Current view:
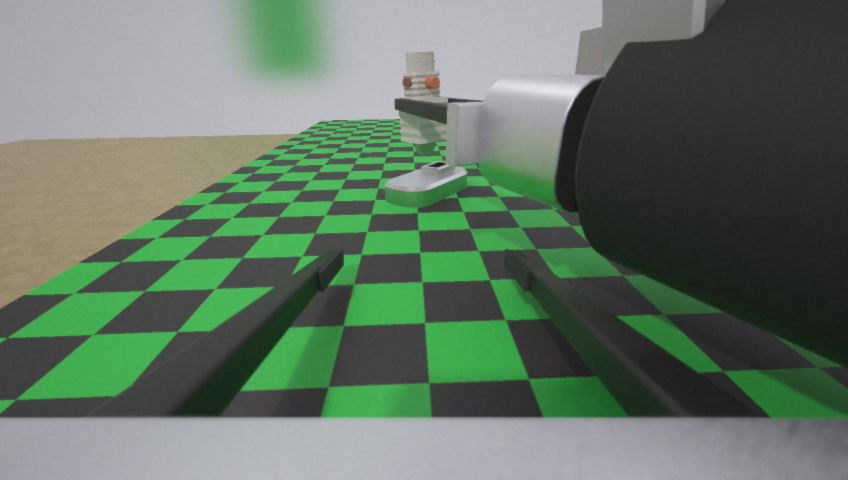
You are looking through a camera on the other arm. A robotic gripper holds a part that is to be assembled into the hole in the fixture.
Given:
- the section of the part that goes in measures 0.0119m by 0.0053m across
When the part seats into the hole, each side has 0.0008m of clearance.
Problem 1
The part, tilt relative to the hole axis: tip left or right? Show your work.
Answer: Tip at (425, 153)
50 mm back along its center line: (420, 64)
If it were straight, that would be at (424, 63)
The difference has a component of 4.1 px left
At about 1.79 px/mm, that's 4.1 / 1.79 = 2.3 mm
Its upper end leans asin(2.3 / 50) = 3° that way, so its tip points right
=> Right
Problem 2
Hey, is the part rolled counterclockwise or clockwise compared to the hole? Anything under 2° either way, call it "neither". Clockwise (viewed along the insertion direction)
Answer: Clockwise
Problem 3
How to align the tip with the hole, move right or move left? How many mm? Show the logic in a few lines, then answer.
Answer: Tip at (425, 153), hole at (438, 164)
Gap along the axis ≈ 8.5 mm
Pushed straight in, it lands at (426, 167)
Its miss has a component of 12.2 px left
Scale that way ≈ 1.59 px/mm
Offset = 12.2 / 1.59 = 7.7 mm
=> Right, 7.7 mm
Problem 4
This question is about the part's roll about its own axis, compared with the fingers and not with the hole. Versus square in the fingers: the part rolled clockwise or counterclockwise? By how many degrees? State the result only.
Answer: Counterclockwise, 7°
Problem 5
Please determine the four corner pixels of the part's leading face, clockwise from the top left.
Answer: (419, 154), (428, 152), (432, 153), (422, 155)
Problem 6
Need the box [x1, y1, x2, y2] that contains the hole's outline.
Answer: [427, 162, 448, 167]
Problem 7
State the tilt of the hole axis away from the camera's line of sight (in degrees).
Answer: 77°
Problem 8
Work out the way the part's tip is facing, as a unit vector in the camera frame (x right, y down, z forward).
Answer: [0.06, 0.91, 0.40]
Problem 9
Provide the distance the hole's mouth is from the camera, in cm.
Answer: 25.1 cm
